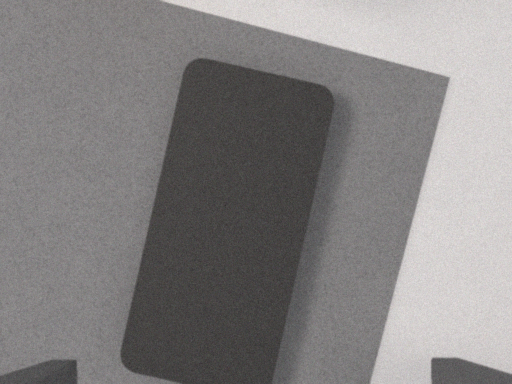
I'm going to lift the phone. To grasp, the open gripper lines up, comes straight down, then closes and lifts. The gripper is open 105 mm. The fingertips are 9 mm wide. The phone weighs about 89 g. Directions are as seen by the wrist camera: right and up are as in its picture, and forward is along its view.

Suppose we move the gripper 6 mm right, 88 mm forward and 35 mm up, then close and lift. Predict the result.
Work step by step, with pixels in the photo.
Open fingertips: (165, 229) and (369, 228)
Their height above the table: -2 mm
Way in: a finger hits the phone at (160, 238).
Answer: A finger hits the phone on the way in.

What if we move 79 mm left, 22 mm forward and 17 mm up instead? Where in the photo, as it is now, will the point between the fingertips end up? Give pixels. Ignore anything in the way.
(31, 296)

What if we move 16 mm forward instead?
(254, 351)
